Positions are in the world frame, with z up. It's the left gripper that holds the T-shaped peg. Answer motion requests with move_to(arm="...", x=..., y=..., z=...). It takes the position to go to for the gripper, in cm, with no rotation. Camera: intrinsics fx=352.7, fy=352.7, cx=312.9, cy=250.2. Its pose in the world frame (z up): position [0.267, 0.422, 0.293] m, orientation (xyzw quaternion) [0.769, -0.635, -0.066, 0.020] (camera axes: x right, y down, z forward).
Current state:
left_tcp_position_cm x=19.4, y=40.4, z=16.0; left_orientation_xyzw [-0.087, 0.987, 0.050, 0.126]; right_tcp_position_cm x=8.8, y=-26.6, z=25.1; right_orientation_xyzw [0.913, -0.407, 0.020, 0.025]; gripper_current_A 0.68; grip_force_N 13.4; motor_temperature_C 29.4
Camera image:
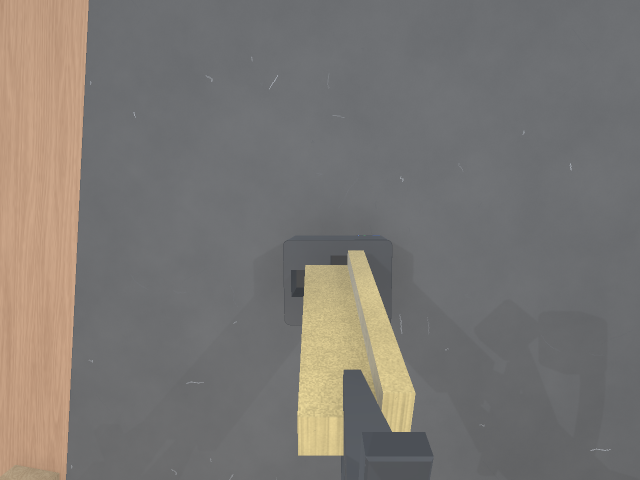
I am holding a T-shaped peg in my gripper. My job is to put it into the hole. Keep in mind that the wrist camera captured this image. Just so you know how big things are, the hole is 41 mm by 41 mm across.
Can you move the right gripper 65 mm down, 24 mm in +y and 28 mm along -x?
move_to(arm="right", x=6.0, y=-24.2, z=18.6)
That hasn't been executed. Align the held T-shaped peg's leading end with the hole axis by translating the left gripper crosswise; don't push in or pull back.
move_to(arm="left", x=18.5, y=41.3, z=16.0)
